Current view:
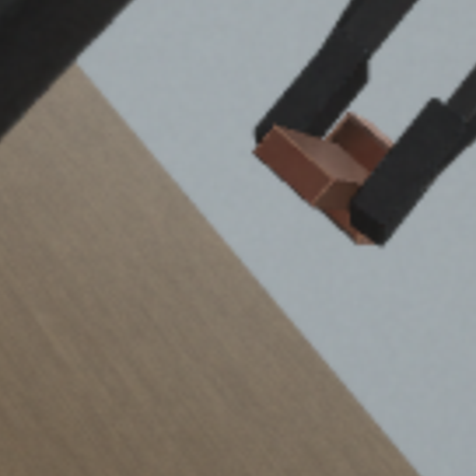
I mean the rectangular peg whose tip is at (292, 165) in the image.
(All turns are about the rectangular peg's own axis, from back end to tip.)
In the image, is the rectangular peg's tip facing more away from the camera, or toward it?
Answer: Toward
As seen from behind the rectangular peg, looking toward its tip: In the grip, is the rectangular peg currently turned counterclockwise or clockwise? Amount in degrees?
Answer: 5.3° counterclockwise
